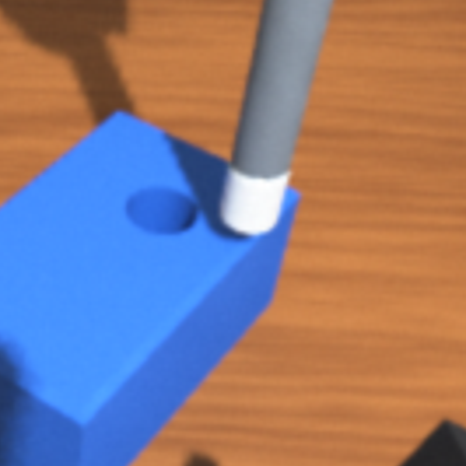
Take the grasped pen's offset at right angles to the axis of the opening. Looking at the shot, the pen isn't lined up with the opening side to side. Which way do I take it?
Left
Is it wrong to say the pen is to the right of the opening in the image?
No
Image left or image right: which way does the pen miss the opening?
Image right
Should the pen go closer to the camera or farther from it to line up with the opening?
Farther
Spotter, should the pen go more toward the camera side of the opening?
No
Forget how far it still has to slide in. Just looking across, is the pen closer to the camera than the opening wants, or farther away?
closer
